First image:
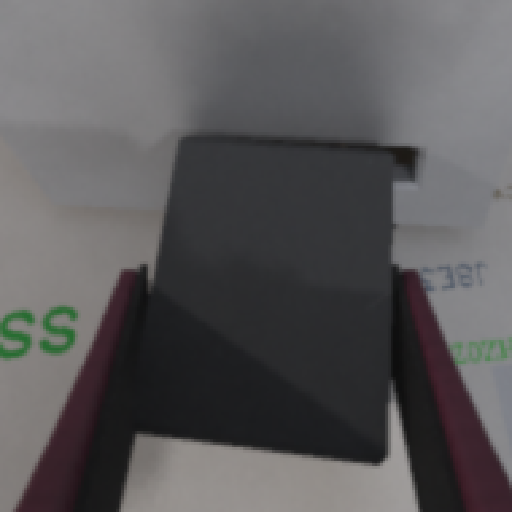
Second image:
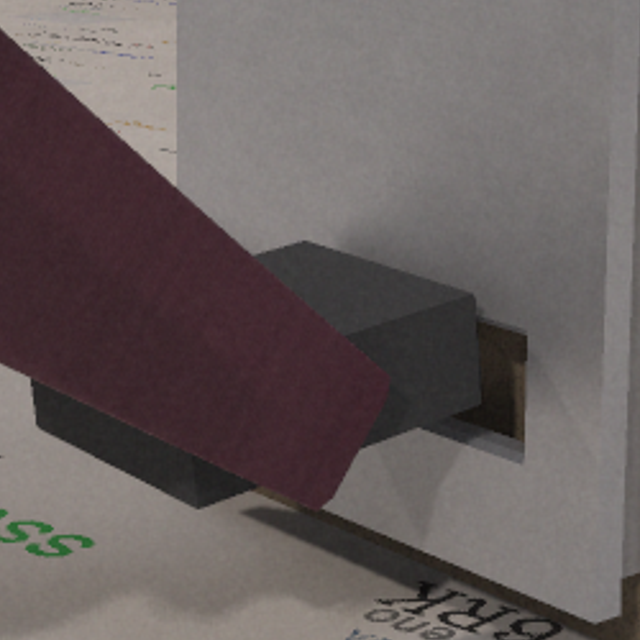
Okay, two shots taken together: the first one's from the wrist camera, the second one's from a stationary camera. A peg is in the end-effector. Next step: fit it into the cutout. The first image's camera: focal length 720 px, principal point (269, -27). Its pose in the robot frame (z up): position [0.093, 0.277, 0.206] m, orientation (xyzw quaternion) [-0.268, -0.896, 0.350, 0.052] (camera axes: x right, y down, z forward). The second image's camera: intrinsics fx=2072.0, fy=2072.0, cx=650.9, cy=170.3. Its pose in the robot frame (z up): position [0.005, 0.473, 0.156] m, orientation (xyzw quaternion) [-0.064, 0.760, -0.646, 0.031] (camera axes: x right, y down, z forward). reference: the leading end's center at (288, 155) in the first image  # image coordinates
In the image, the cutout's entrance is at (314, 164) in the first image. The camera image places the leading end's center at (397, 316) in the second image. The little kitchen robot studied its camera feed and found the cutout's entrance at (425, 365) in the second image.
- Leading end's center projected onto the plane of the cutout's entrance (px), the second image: (405, 314)
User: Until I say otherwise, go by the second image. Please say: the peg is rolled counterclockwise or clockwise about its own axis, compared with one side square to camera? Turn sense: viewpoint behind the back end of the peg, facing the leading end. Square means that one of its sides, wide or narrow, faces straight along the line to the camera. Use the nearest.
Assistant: Clockwise
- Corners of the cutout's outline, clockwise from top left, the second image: (340, 283), (521, 336), (518, 455), (339, 392)
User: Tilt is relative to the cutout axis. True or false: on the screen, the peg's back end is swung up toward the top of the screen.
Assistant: False
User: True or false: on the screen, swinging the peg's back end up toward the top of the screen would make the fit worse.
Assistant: False
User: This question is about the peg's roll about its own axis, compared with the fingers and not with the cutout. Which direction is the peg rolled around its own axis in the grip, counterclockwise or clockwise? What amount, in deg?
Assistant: 5 deg counterclockwise
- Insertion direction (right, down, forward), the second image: [0.70, -0.09, 0.70]
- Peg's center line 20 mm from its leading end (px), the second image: (263, 360)
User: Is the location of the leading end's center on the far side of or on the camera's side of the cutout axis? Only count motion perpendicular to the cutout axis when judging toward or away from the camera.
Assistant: Far side
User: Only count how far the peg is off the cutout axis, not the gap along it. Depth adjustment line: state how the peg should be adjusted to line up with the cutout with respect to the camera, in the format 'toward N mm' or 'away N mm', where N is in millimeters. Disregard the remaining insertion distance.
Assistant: toward 2 mm
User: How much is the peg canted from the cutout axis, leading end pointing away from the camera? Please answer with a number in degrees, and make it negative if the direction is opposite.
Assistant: -4
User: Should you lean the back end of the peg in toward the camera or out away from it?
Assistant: toward
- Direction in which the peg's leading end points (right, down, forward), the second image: [0.72, -0.22, 0.66]
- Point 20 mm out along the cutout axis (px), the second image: (294, 392)
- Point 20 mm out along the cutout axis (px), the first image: (308, 281)
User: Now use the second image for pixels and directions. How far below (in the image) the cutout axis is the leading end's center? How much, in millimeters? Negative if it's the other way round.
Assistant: -7
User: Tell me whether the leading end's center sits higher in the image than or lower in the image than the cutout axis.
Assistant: Higher
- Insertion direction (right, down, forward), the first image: [0.10, -0.76, 0.65]
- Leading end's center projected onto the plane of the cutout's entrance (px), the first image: (288, 148)
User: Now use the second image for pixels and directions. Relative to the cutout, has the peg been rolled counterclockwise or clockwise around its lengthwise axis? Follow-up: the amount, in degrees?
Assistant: 1 deg clockwise
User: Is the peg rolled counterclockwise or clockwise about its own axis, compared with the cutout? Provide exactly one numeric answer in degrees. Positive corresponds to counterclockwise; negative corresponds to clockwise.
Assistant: -1
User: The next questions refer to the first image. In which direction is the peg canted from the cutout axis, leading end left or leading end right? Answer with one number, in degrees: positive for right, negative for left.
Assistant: 1
